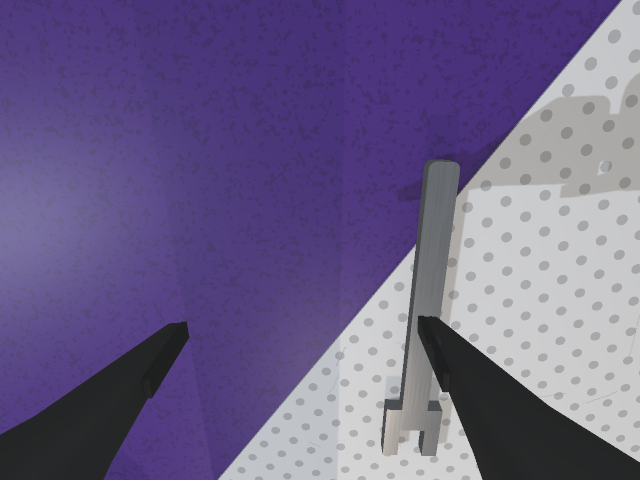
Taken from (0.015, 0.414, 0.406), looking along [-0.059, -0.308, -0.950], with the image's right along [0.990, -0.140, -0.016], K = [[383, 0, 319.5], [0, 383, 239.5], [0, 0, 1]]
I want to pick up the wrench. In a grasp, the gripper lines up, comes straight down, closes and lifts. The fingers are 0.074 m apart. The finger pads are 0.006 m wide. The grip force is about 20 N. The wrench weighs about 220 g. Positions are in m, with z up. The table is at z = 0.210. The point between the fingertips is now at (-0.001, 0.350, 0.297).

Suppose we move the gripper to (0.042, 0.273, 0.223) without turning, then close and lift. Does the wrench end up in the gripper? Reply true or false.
false
